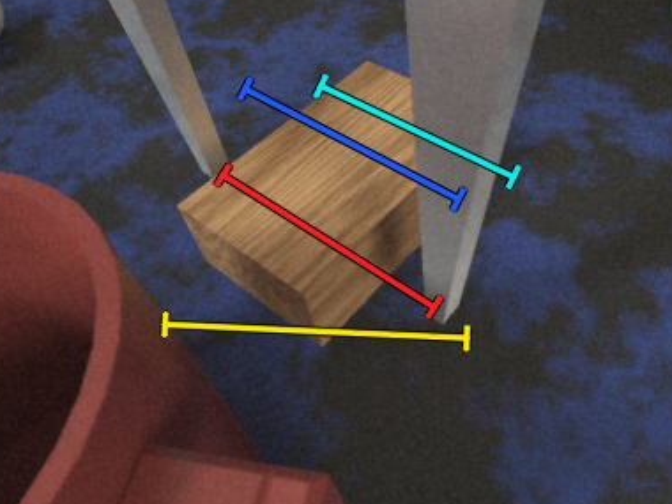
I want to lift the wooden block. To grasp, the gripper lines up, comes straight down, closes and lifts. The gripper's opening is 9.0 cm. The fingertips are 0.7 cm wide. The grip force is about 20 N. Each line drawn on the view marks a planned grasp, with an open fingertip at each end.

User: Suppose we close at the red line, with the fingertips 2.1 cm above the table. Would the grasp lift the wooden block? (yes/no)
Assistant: yes
